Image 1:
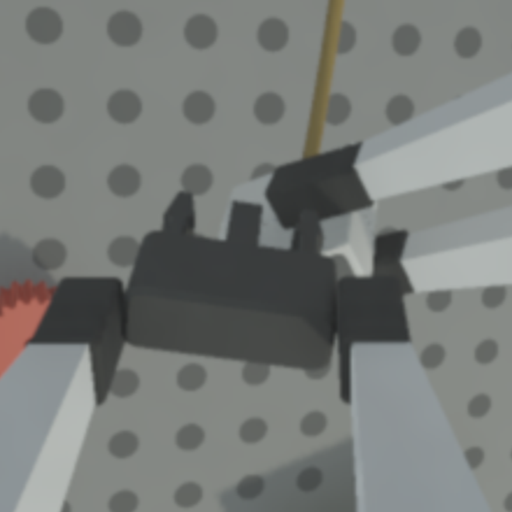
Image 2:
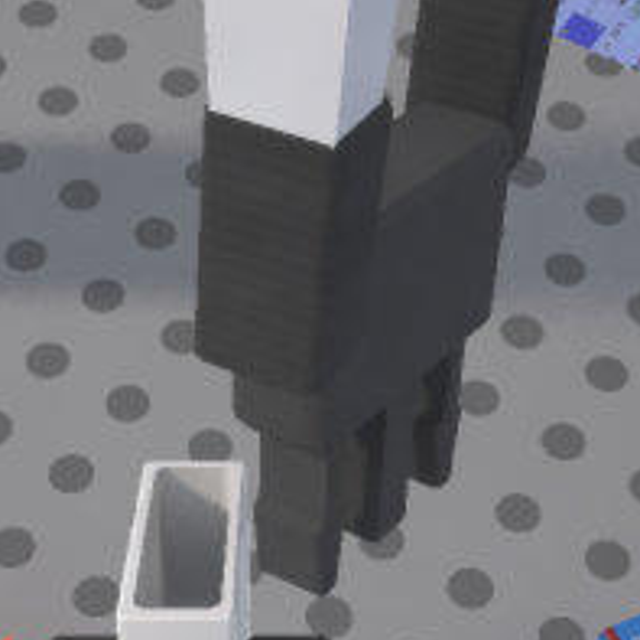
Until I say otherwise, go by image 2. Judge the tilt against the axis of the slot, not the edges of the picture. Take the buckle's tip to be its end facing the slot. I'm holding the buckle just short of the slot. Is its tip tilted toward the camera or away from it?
Away from the camera.

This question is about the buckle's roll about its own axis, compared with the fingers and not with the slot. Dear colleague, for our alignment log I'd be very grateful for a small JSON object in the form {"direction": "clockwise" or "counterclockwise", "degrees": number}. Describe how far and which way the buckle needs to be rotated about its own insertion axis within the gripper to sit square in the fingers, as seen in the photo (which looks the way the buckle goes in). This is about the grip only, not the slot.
{"direction": "counterclockwise", "degrees": 9}

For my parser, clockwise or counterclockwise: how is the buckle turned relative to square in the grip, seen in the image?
clockwise

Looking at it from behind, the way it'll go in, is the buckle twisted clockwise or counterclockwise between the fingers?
clockwise

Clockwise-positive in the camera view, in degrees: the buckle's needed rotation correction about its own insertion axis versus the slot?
-34°

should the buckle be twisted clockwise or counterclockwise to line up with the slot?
counterclockwise

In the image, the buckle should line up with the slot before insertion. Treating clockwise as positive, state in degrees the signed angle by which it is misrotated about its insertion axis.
+34°

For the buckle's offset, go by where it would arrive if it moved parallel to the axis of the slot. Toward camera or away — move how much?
1.6 mm away from the camera.

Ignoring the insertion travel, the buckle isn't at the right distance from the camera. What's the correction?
Move it farther from the camera.

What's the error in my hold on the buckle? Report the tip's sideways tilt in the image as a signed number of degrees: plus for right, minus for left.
-2°

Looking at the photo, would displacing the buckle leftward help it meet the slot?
Yes

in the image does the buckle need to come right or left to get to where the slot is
left

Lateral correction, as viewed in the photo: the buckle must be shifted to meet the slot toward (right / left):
Left
